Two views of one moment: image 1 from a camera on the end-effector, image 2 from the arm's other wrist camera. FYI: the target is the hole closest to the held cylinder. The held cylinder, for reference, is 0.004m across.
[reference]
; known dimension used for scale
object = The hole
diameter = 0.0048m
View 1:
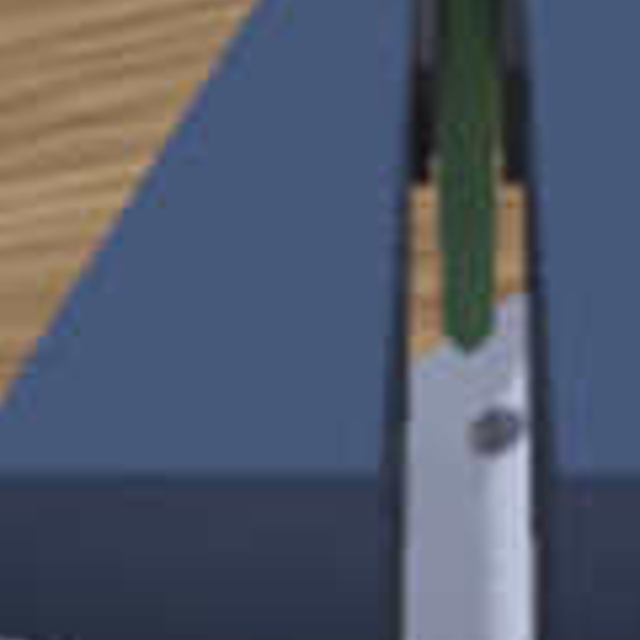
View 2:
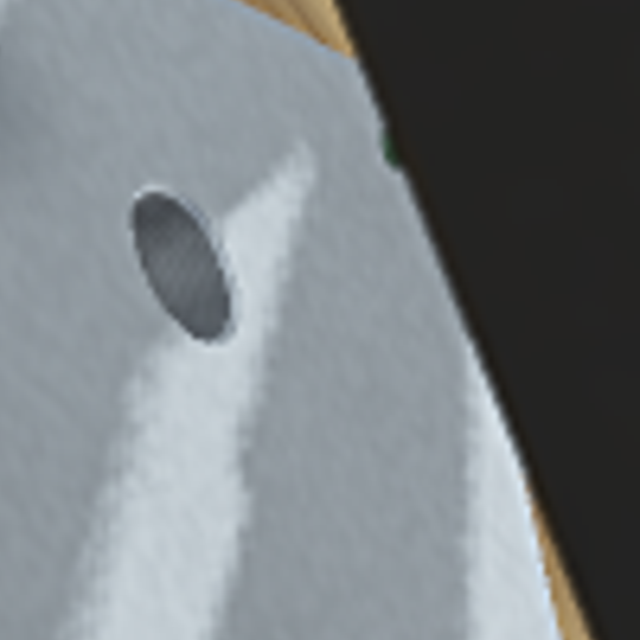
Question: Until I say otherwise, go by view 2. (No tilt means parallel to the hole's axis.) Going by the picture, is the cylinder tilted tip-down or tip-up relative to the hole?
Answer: tip-up

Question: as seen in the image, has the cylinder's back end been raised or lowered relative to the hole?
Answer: it's been lowered.

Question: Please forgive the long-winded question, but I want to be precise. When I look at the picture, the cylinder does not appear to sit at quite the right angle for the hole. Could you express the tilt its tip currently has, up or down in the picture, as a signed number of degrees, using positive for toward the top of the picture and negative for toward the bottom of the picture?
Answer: +15°

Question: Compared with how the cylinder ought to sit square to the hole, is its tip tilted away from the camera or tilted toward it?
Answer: Toward it

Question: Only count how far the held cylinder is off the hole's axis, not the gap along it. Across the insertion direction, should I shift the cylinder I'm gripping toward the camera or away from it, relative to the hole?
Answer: I should shift it toward the camera.

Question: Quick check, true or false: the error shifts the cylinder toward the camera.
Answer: False

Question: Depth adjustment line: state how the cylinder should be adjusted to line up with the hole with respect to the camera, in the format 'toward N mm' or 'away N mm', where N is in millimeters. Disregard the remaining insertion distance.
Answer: toward 1.1 mm
